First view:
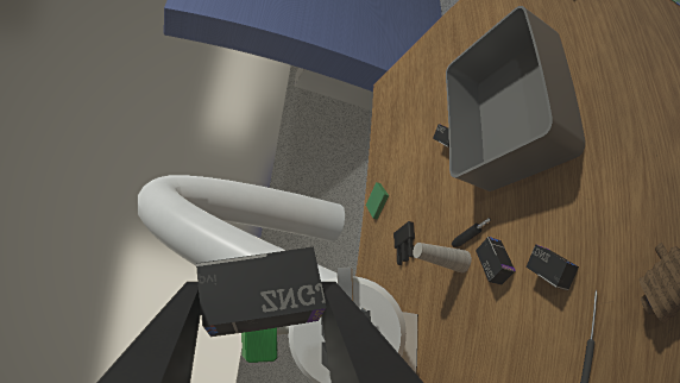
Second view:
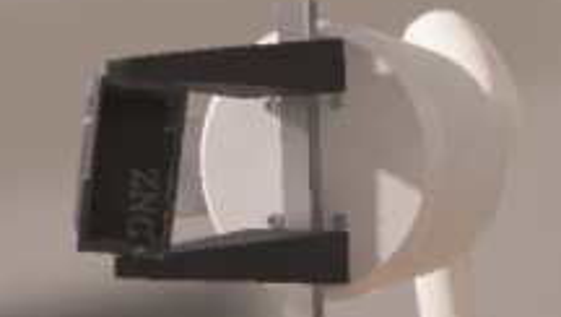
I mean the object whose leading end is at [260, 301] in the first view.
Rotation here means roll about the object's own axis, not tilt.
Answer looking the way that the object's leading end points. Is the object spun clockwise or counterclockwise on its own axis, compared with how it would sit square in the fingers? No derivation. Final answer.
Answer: Counterclockwise

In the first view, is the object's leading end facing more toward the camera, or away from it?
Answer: Away
